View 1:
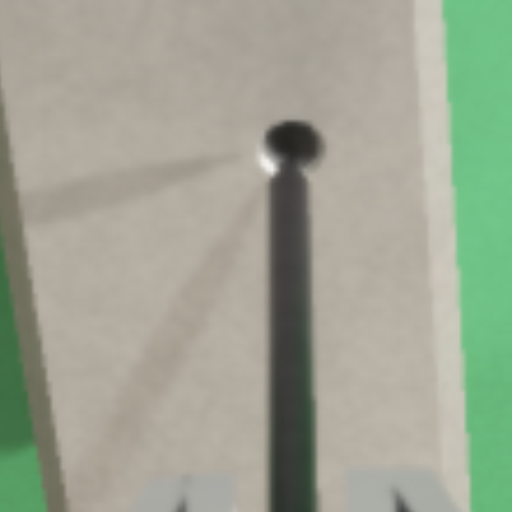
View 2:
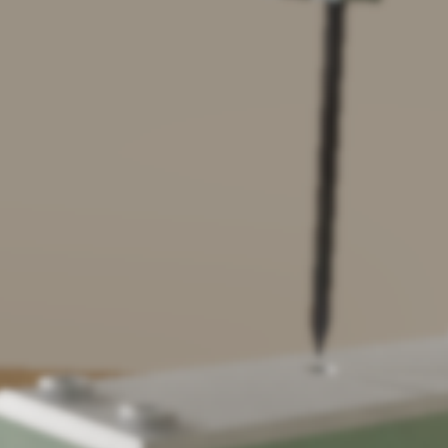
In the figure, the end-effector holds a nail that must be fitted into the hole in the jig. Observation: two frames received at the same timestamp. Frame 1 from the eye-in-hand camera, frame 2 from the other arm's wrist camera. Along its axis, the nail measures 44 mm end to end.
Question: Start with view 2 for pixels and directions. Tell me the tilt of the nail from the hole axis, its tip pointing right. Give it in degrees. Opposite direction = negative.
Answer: 0.5

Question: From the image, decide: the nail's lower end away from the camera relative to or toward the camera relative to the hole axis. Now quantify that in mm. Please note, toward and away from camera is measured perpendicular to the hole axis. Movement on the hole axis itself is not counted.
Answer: 0.3 mm toward

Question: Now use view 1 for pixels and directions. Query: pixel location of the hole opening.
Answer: (291,148)

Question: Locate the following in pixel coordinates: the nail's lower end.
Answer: (287,155)

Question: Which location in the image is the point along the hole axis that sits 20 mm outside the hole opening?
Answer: (294,386)

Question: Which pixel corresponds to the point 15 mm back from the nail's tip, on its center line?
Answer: (290,328)

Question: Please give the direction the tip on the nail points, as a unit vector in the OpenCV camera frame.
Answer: [0.03, -0.61, 0.79]

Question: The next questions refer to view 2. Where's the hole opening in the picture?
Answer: (319,369)

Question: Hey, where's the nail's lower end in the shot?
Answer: (318,358)

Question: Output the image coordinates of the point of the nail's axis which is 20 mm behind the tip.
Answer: (329,142)

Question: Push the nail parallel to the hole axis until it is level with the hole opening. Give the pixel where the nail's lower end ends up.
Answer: (318,369)

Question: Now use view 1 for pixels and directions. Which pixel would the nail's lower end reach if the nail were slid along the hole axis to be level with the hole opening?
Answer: (287,143)
